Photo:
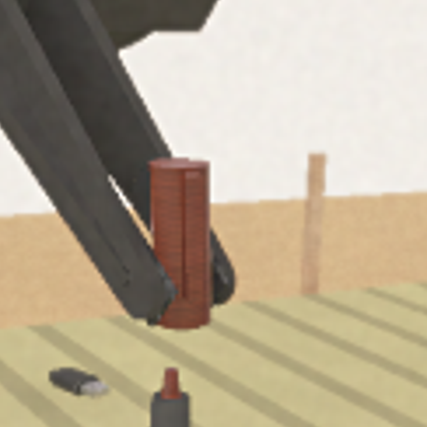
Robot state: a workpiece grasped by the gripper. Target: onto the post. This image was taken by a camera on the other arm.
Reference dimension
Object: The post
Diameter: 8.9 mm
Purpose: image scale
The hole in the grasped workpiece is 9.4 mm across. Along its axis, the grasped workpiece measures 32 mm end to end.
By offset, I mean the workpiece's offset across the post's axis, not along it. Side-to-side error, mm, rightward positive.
2.1 mm

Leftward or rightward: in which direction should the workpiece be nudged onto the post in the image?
Leftward

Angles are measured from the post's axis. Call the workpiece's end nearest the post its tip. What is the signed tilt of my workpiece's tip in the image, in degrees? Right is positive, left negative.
2°

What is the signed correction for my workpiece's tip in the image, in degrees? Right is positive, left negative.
-2°

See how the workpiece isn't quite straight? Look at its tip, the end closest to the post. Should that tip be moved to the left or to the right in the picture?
Left
